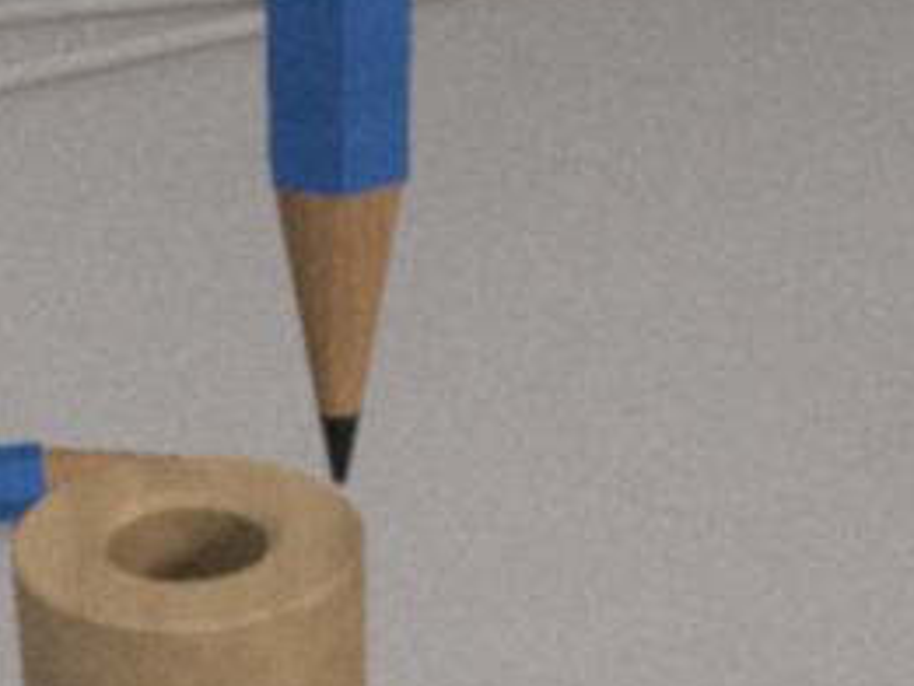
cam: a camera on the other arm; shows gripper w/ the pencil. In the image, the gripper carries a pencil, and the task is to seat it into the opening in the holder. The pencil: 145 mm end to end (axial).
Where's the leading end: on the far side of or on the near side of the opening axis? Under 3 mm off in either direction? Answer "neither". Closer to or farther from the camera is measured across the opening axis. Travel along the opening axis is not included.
near side
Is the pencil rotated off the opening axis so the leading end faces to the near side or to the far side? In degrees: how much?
0°
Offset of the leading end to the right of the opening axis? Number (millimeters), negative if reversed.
11
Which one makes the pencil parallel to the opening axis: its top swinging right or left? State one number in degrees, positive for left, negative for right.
0
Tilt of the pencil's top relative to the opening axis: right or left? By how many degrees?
0°
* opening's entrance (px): (187, 534)
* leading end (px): (339, 480)
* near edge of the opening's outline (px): (186, 575)
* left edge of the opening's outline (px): (106, 537)
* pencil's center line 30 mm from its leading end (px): (337, 58)
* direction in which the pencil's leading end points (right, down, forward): [0.05, 0.83, 0.56]
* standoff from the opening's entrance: 6 mm
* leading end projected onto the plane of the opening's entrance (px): (340, 559)
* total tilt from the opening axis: 0°
